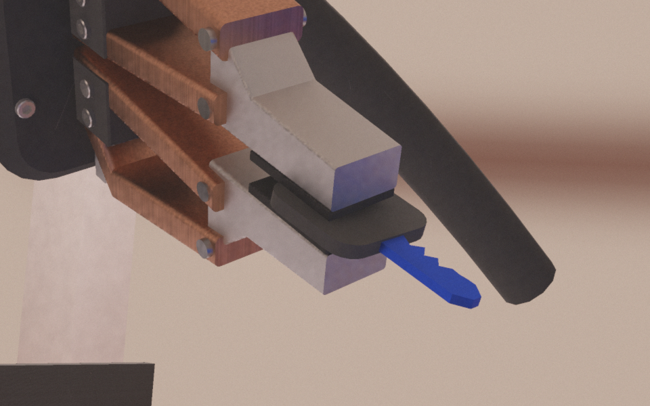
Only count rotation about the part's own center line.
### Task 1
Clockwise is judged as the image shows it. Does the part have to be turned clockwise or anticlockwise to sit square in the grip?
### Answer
anticlockwise

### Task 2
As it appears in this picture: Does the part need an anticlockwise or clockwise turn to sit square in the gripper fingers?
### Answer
anticlockwise

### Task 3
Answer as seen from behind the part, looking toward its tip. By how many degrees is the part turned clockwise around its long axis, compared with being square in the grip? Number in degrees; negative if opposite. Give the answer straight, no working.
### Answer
-9.1

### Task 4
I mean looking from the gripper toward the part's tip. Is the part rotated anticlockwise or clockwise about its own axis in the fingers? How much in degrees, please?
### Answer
9.1° anticlockwise
